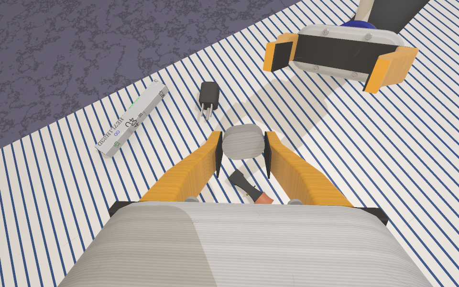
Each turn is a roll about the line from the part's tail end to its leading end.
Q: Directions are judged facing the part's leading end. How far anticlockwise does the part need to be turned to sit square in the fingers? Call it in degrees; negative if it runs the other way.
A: 10
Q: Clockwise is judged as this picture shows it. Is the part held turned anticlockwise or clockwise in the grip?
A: anticlockwise
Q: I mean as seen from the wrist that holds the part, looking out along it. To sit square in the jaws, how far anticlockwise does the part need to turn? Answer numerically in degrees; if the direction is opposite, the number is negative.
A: -10
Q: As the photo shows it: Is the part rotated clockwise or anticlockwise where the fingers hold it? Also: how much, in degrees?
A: 10° anticlockwise
